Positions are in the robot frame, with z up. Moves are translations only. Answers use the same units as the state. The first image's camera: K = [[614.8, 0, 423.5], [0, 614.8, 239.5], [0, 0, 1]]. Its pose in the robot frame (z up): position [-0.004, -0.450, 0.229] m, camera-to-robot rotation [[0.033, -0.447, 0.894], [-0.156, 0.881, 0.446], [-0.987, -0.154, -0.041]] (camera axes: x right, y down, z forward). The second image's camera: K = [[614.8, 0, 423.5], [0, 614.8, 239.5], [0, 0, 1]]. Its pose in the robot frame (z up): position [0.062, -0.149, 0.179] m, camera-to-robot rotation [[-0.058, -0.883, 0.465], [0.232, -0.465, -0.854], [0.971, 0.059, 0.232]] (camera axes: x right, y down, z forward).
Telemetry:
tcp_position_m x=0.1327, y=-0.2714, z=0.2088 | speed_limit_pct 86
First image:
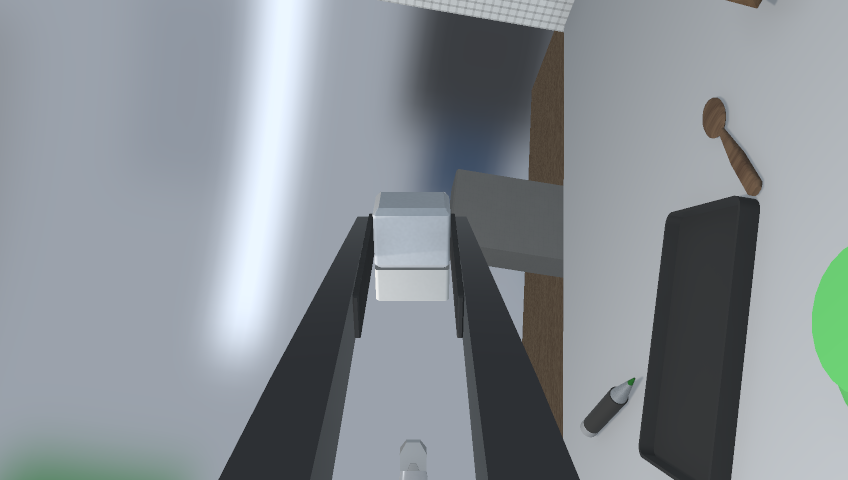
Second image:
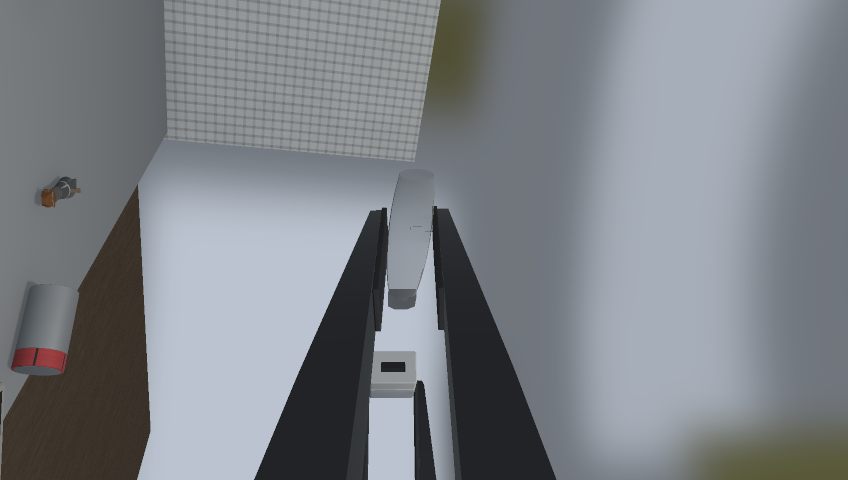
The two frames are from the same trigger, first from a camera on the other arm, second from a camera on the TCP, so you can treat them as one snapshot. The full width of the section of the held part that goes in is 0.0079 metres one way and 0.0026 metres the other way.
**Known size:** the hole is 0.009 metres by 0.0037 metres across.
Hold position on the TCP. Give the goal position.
x=0.1327, y=-0.2714, z=0.2088
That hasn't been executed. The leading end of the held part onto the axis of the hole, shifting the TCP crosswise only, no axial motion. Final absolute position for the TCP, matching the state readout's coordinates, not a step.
x=0.1301, y=-0.2715, z=0.2083
